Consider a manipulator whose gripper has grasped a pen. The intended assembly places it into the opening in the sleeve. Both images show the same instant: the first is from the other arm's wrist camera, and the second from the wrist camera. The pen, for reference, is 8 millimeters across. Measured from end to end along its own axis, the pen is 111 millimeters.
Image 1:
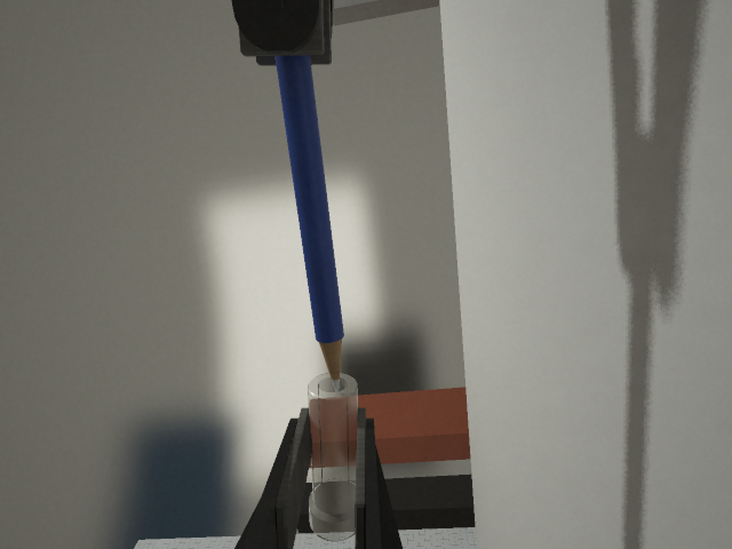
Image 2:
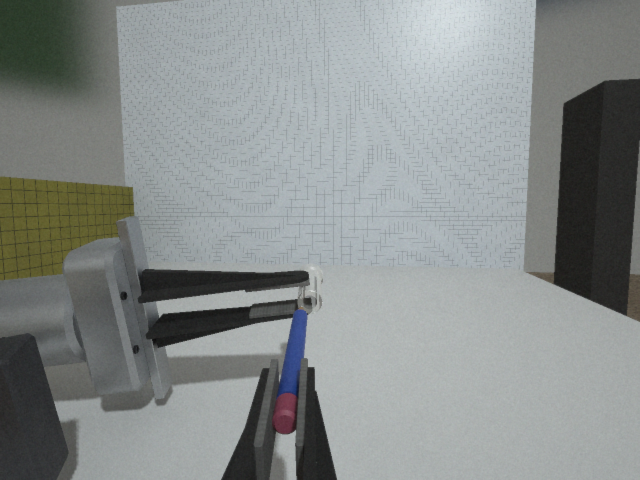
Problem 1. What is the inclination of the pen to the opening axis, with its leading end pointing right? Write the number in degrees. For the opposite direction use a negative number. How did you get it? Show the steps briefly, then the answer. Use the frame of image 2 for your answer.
Leading end at (301, 306)
50 mm back along its center line: (296, 340)
If it were straight, that would be at (297, 349)
The difference has a component of 1.7 px left
At about 2.16 px/mm, that's 1.7 / 2.16 = 0.8 mm
Its back end leans asin(0.8 / 50) = 1° that way, so its leading end points right
So: 1

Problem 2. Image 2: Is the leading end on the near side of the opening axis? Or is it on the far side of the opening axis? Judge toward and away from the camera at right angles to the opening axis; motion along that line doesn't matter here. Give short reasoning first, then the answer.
Image 2: leading end at (301, 306), opening at (309, 302)
Image 1: leading end at (337, 391), opening at (332, 384)
Let g be the gap along the axis, d the offset away from image 2's camera, and s the offset to the right in image 2
s ≈ -4.6 mm
In image 2 it looks 2.4 mm out along the axis: 0.39 g + 0.92 d + 0.02 s = 2.4
In image 1 it looks -2.1 mm out along the axis: 0.86 g - 0.13 d + 0.5 s = -2.1
Solving: g = 0.6 mm, d = 2.5 mm
So: far side

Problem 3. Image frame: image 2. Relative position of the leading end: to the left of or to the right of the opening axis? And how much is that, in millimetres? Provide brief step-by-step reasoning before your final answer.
Leading end at (301, 306), opening at (309, 302)
Gap along the axis ≈ 0.6 mm
Pushed straight in, it lands at (301, 305)
Its miss has a component of 7.8 px left
Scale that way ≈ 1.67 px/mm
Offset = 7.8 / 1.67 = 4.7 mm
So: left, 4.7 mm

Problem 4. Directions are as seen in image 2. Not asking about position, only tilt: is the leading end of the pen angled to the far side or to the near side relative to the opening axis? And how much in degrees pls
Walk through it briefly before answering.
If it were straight, the pen would be seen about 23° from end-on
It's seen about 18° from end-on
Its back end leans 23 - 18 = 5° to the near side, so its leading end points to the far side
So: far side, 5 degrees
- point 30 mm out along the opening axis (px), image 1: (329, 290)
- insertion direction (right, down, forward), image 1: [0.00, 0.96, 0.28]
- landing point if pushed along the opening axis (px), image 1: (337, 393)
